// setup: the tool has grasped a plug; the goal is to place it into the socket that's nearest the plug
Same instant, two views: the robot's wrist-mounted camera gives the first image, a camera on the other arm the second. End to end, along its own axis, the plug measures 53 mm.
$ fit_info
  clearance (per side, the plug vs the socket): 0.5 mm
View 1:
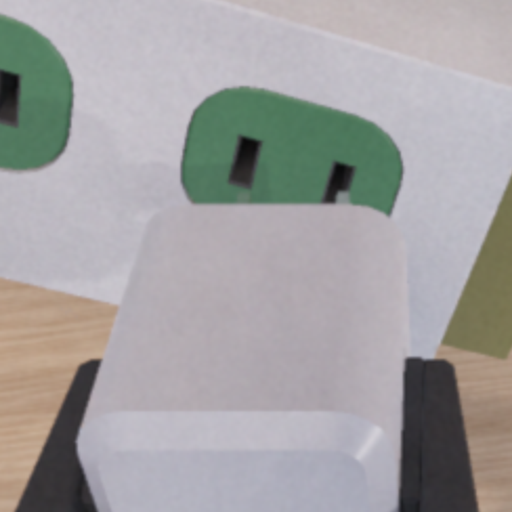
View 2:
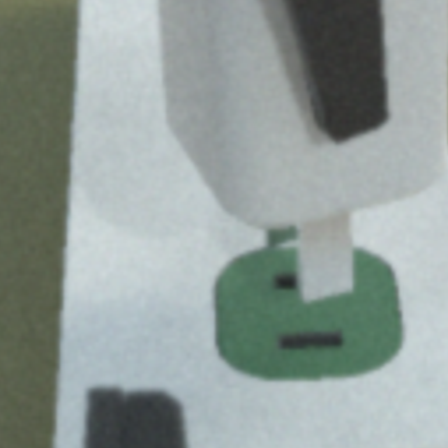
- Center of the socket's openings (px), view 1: (291, 175)
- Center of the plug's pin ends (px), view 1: (296, 210)
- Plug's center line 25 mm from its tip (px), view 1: (275, 338)
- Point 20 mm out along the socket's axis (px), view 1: (275, 268)
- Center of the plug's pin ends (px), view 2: (306, 267)
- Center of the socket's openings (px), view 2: (307, 309)
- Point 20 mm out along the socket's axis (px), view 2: (303, 173)
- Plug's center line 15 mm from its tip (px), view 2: (304, 162)
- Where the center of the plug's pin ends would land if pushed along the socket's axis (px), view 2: (308, 316)
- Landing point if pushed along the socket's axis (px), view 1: (302, 177)
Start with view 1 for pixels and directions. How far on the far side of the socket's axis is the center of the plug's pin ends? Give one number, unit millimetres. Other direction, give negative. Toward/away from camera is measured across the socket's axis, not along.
0.1
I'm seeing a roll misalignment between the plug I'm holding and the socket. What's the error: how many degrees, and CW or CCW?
18° CCW
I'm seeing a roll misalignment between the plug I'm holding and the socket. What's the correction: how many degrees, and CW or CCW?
18° CW
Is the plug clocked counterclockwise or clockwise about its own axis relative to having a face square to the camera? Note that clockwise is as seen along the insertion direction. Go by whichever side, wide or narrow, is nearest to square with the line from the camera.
Counterclockwise
